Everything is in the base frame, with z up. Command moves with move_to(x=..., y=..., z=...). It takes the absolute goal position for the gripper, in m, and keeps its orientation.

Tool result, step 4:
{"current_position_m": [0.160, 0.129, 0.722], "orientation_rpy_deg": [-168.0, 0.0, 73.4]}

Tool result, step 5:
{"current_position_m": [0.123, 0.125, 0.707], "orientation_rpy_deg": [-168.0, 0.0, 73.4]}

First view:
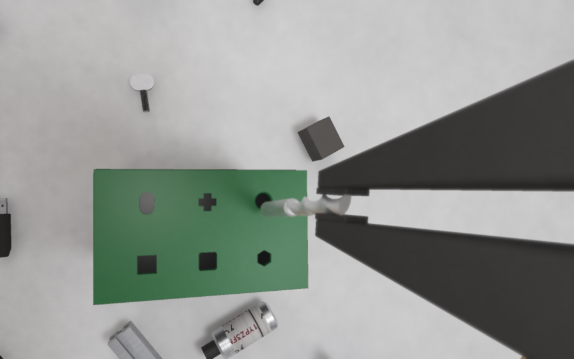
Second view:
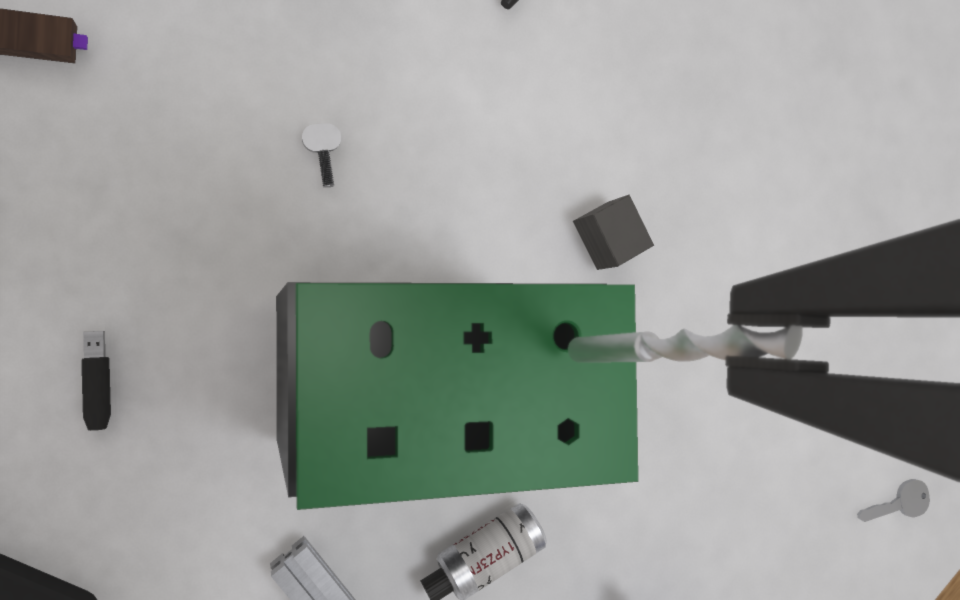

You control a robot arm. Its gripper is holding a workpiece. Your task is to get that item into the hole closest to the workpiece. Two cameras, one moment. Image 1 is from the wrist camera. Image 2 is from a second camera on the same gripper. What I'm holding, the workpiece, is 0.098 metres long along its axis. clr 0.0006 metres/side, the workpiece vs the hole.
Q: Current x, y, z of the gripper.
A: [0.123, 0.125, 0.707]
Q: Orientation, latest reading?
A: [-168.0, 0.0, 73.4]
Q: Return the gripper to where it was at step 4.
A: move_to(x=0.160, y=0.129, z=0.722)
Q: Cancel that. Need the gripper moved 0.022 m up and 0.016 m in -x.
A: move_to(x=0.107, y=0.125, z=0.729)
